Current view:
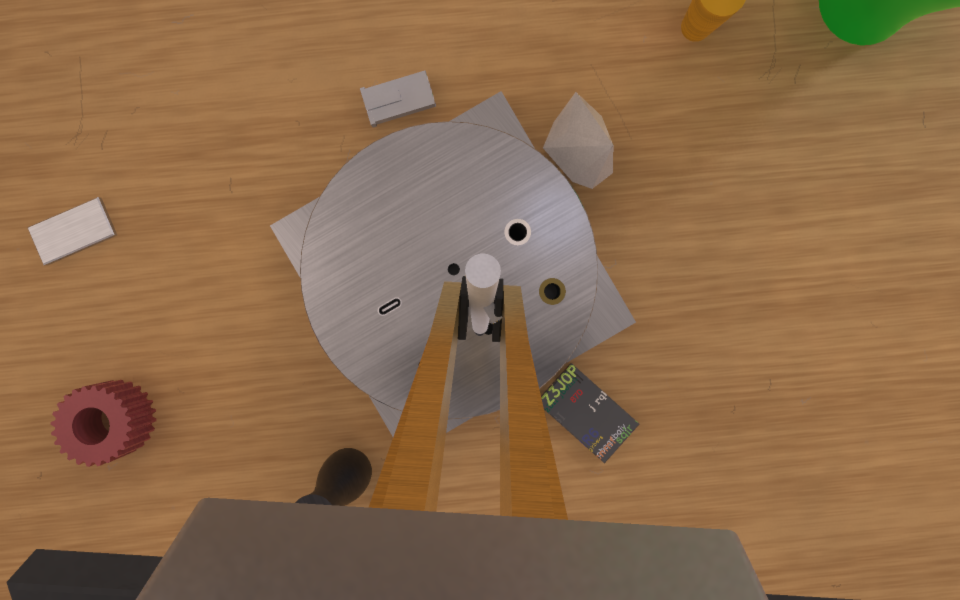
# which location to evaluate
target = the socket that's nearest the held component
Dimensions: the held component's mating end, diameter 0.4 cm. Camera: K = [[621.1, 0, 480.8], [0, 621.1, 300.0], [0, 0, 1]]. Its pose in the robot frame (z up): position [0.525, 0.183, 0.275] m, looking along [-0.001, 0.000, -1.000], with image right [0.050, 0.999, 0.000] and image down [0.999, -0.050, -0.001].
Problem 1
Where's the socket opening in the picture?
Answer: (488, 328)
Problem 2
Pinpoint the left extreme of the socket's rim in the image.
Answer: (482, 328)
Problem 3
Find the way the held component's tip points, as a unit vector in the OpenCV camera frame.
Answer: [-0.01, 0.22, 0.97]
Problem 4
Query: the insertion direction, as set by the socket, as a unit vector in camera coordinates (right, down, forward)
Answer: [0.00, 0.00, 1.00]
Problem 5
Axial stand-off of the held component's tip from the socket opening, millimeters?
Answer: Can't tell exactly when looking along the axis: probably 0 to 17 mm. A look from the side would help.
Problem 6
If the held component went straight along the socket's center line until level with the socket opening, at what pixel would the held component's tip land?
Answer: (479, 330)
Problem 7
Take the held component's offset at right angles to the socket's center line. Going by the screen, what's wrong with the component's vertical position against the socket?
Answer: It's low
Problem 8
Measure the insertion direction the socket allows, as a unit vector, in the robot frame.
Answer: [0.00, 0.00, -1.00]
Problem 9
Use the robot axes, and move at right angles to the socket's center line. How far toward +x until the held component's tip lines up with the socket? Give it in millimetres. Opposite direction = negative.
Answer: -0.5
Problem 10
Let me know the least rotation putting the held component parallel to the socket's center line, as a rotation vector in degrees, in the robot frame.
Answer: [1, 13, 0]
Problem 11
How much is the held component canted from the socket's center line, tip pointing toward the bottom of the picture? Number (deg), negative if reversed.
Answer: 13
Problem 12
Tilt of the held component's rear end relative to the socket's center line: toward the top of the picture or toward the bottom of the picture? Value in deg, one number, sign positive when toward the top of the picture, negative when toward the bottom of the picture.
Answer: 13
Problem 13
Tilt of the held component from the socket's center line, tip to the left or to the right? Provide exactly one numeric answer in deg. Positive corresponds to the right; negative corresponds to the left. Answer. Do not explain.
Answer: -1
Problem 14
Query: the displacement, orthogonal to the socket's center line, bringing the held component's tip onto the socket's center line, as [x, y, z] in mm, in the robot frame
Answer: [-0.5, 3.2, 0.0]
